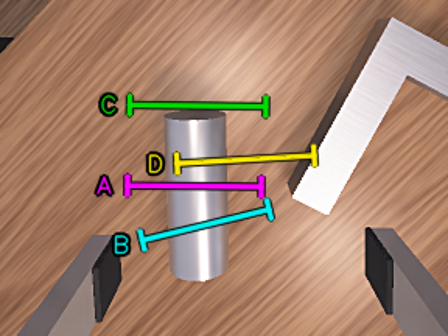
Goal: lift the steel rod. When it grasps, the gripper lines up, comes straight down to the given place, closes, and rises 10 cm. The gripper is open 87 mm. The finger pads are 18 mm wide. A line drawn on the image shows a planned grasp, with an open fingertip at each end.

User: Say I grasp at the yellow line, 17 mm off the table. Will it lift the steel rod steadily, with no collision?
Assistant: No.
